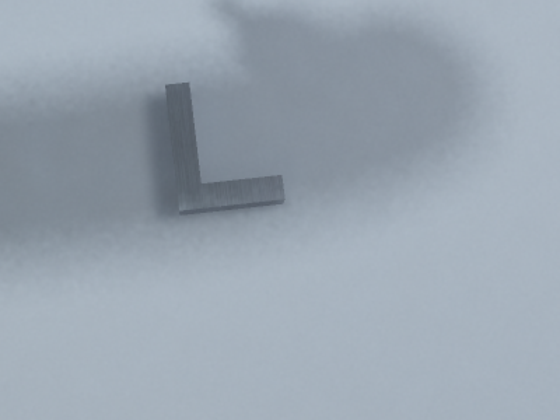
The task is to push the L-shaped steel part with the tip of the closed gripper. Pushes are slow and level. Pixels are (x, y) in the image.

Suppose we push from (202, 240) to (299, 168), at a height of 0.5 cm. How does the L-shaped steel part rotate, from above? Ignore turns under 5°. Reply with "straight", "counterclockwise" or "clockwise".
counterclockwise
